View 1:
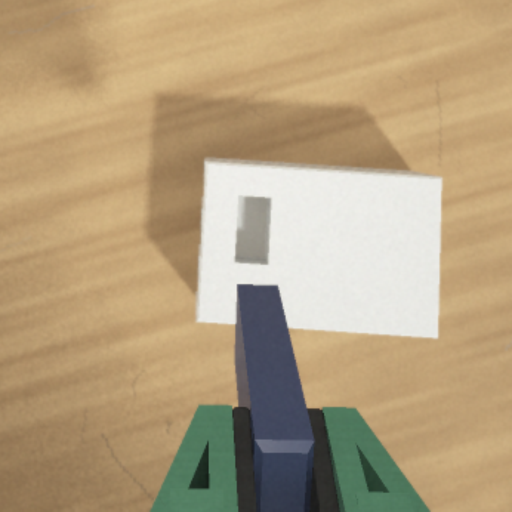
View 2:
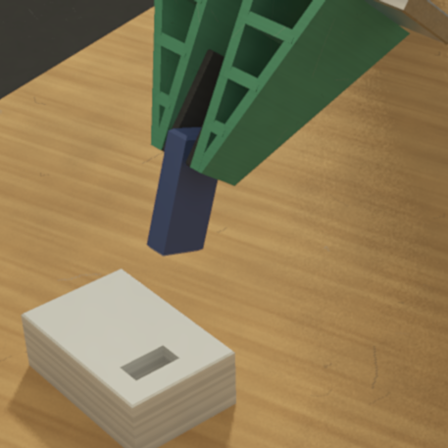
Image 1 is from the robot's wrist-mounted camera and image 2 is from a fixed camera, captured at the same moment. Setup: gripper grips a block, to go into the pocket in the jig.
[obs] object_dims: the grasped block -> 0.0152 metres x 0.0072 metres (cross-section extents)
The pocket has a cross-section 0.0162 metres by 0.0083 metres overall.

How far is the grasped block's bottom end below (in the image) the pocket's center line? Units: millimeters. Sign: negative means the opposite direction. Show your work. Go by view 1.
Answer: Tip at (255,319), pocket at (253,230)
Gap along the axis ≈ 37.7 mm
Pushed straight in, it lands at (240,269)
Its miss has a component of 39.1 px down in the image
Scale that way ≈ 4.19 px/mm
Offset = 39.1 / 4.19 = 9.3 mm
So: +9.3
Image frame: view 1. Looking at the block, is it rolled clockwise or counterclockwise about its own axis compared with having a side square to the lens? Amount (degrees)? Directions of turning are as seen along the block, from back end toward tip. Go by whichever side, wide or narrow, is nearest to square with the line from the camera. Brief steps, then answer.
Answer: Across its tip, its midline runs from (240,319) to (270,319)
Square to the camera, that would run from (240,321) to (270,317)
So it's rolled about 10° clockwise
So: Clockwise, 10°
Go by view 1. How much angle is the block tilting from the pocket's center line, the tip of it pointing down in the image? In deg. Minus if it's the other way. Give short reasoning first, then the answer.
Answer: Tip at (255,319)
30 mm back along its center line: (277,463)
If it were straight, that would be at (278,394)
The difference has a component of 74.0 px down in the image
At about 8.1 px/mm, that's 74.0 / 8.1 = 9.1 mm
Its back end leans asin(9.1 / 30) = 18° that way, so its tip points up in the image
So: -18
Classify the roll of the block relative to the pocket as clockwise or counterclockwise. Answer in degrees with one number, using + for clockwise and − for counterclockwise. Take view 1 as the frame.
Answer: -3
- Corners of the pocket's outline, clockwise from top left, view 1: (238,195), (271,197), (268,265), (234,262)
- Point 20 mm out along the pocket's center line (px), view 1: (262,246)
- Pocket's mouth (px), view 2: (149,362)
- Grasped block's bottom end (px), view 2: (174,249)
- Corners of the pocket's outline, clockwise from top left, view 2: (119,367), (163,345), (179,358), (136,380)
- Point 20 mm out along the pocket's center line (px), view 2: (145,309)
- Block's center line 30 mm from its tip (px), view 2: (195,148)
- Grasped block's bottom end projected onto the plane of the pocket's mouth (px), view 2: (180,353)
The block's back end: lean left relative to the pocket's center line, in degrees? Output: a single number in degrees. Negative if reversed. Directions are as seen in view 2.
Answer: -14
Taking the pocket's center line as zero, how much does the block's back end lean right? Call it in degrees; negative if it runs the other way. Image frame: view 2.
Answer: +14
